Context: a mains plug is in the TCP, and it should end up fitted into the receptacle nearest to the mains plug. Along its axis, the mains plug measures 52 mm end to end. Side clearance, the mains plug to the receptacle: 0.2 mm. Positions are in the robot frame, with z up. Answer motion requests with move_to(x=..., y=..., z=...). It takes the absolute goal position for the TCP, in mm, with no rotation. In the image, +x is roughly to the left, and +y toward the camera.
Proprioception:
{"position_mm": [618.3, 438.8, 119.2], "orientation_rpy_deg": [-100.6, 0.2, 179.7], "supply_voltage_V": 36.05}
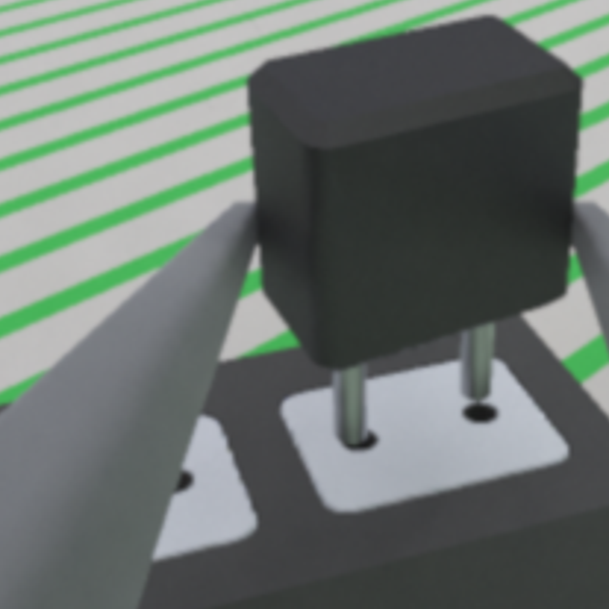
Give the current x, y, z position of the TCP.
[618.3, 438.8, 119.2]
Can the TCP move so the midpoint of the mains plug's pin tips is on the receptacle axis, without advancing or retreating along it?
move_to(x=617.4, y=426.7, z=119.2)
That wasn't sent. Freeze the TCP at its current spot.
move_to(x=618.3, y=438.8, z=119.2)
